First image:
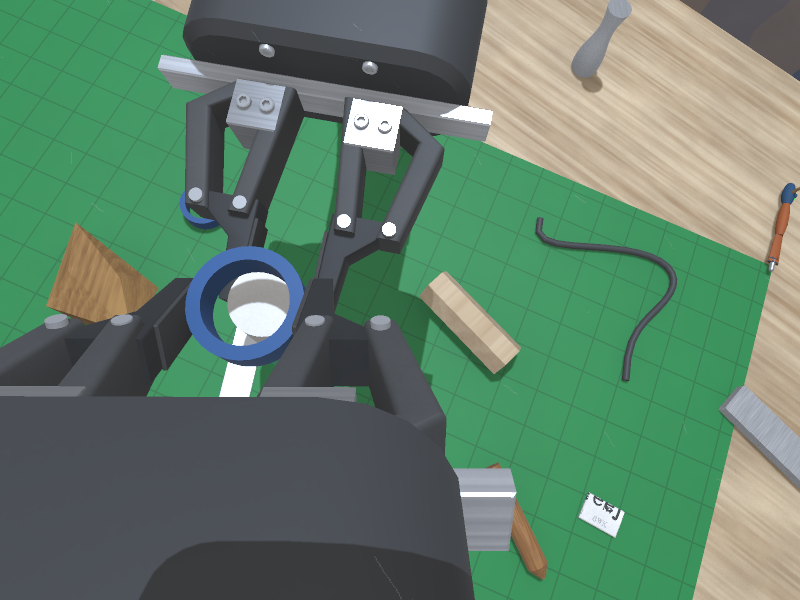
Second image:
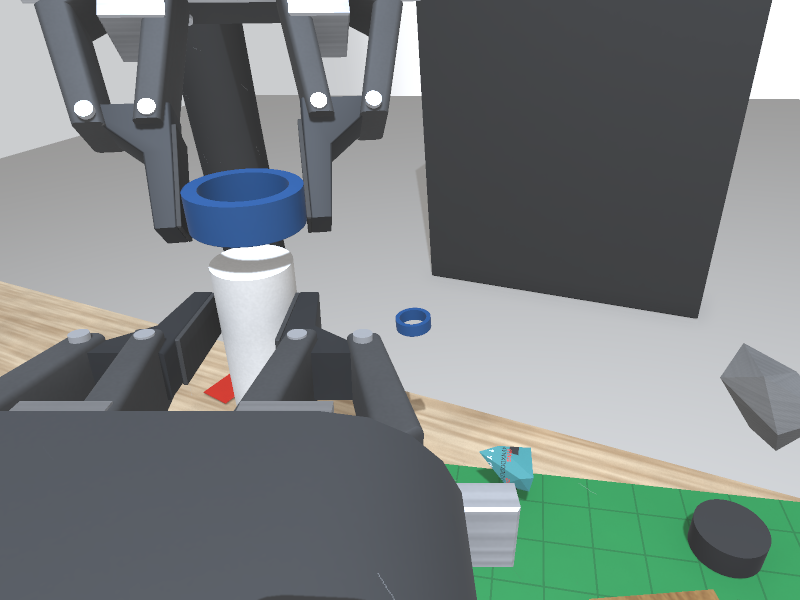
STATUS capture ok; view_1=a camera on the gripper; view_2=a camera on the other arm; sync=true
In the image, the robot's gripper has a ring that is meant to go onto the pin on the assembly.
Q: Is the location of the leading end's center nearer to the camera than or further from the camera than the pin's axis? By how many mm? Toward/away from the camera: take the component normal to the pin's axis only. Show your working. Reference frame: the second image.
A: The second image: leading end at (249, 224), pin at (251, 261)
The first image: leading end at (255, 311), pin at (264, 300)
Let g be the gap along the axis, d the offset away from the second image's camera, and s the offset to the right in the second image
s ≈ 0.9 mm
In the second image it looks 10.3 mm out along the axis: 0.9 g + 0.43 d = 10.3
In the first image it looks -0.8 mm out along the axis: 0.35 g - 0.75 d + 0.55 s = -0.8
Solving: g = 8.7 mm, d = 5.8 mm
So: 5.8 mm further
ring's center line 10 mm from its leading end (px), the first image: (245, 302)
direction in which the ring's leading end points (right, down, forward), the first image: [-0.01, 0.27, 0.96]
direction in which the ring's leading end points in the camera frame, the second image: [0.00, 0.86, 0.51]
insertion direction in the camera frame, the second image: [0.00, 0.86, 0.51]
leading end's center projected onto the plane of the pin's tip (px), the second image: (253, 252)
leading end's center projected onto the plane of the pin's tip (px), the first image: (262, 318)
